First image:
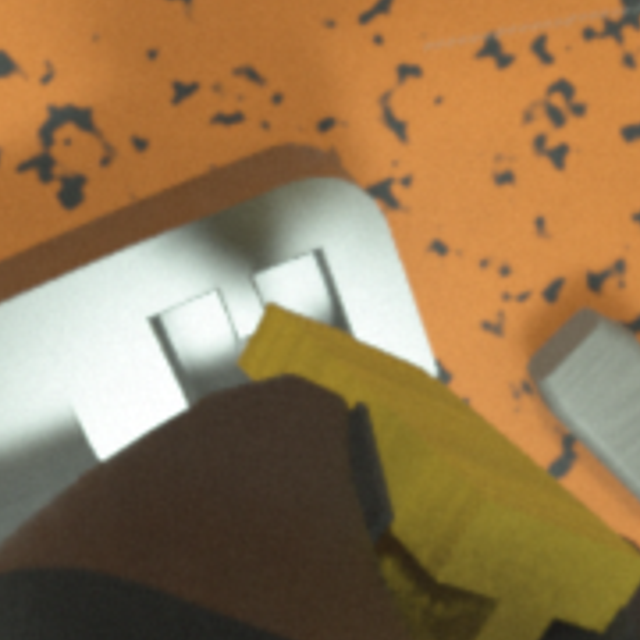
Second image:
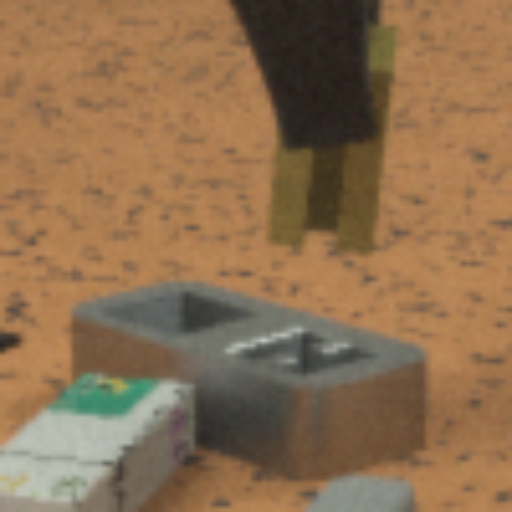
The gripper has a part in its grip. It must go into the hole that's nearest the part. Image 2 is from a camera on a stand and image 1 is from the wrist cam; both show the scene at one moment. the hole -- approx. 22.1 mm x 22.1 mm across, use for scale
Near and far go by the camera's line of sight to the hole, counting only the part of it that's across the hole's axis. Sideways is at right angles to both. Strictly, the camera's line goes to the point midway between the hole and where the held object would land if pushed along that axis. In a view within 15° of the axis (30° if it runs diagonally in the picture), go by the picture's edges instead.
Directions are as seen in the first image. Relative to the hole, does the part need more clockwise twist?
Yes.

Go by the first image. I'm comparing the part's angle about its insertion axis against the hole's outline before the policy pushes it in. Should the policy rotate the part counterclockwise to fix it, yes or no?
No.

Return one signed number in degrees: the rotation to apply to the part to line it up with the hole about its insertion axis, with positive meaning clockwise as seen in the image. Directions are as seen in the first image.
40

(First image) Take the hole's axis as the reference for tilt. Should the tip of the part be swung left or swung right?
It should be swung right.

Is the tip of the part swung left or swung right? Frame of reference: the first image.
It's swung left.

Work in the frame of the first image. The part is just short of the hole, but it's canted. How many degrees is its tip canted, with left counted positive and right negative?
+13°

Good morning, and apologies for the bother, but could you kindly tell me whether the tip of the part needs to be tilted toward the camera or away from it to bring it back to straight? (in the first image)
Away

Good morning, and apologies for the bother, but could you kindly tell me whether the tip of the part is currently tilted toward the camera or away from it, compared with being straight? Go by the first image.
Toward

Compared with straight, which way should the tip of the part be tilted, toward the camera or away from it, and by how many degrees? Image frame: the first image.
Away from the camera, 7°

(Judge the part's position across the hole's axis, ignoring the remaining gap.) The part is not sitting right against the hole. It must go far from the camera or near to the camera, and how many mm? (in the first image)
Far from the camera, by 4 mm.

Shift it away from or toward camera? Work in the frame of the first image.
Away

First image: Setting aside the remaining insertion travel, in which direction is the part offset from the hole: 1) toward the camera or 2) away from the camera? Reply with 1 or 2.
1
